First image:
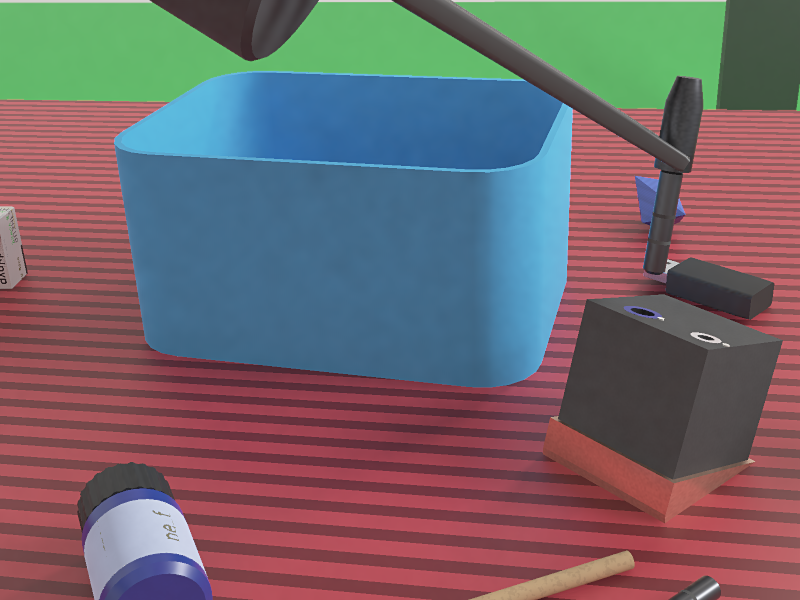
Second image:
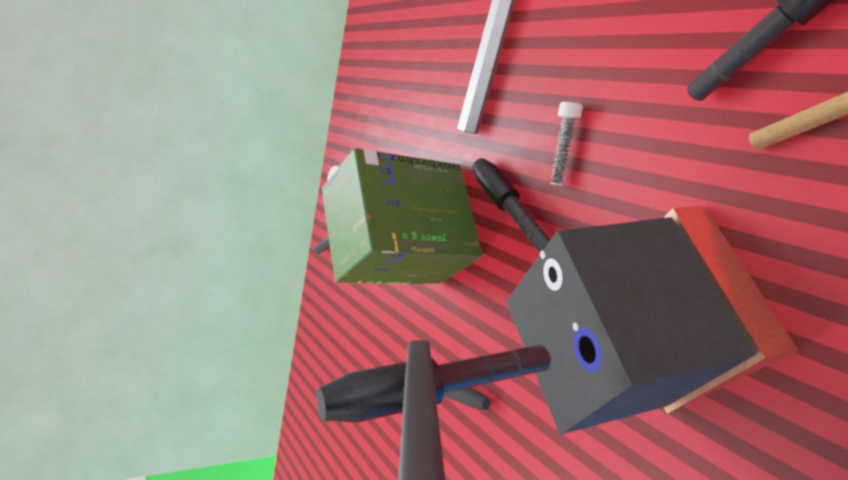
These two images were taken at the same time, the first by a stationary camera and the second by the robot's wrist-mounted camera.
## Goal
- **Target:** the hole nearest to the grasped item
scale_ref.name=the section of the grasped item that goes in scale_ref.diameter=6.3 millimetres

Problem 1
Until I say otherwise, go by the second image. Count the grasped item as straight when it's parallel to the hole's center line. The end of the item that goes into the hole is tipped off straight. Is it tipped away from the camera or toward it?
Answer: away

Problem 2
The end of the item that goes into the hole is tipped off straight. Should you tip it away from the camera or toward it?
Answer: toward
